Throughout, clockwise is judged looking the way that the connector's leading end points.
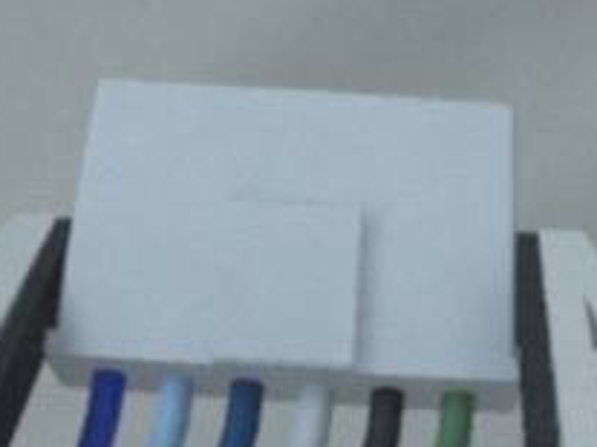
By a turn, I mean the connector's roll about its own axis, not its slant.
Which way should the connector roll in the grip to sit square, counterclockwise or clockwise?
counterclockwise
